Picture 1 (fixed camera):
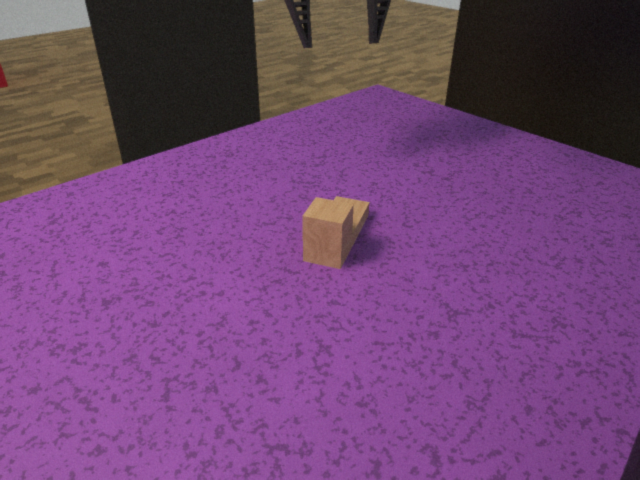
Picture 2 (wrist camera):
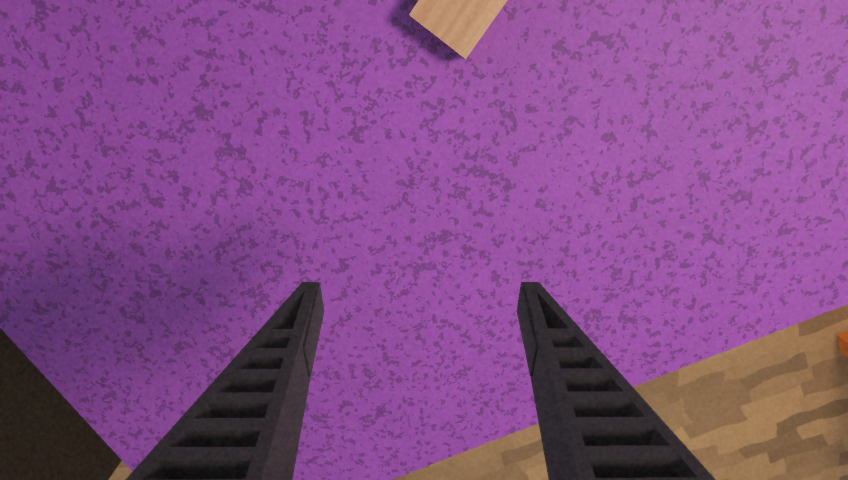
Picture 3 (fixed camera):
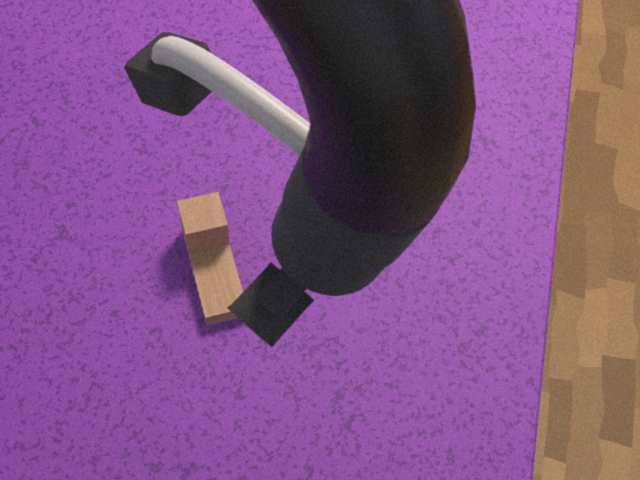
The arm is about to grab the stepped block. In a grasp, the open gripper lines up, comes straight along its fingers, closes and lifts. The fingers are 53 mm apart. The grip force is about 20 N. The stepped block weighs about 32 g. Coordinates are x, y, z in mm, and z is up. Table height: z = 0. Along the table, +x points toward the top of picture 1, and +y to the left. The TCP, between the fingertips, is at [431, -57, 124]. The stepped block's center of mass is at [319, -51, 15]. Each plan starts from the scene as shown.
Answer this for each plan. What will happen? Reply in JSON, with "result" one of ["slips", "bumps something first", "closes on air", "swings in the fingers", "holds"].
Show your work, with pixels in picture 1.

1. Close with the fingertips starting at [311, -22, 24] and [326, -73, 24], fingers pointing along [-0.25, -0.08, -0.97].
Open fingertips: [296, 223] and [362, 213]
Their height above the table: 24 mm
Way in: clear.
The fingers overlap it by 17 mm from their tips.
They meet a corner or a slope.
That's too steep for friction to hold.
Answer: {"result": "slips"}

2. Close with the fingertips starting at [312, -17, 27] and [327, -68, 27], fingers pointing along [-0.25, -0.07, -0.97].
Open fingertips: [288, 219] and [355, 209]
Their height above the table: 27 mm
Way in: clear.
The fingers overlap it by 13 mm from their tips.
They meet a corner or a slope.
That's too steep for friction to hold.
Answer: {"result": "slips"}

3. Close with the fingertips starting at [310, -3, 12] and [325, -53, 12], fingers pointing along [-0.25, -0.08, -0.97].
Open fingertips: [270, 237] and [336, 227]
Their height above the table: 12 mm
Way in: a finger hits the stepped block at [334, 222].
Answer: {"result": "bumps something first"}
